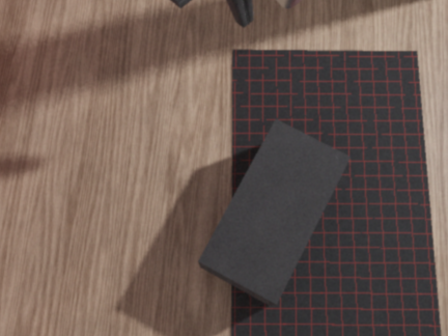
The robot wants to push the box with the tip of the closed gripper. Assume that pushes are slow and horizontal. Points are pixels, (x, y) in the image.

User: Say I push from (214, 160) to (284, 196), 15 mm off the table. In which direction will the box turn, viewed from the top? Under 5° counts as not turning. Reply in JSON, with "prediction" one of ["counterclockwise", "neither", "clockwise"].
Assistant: {"prediction": "clockwise"}
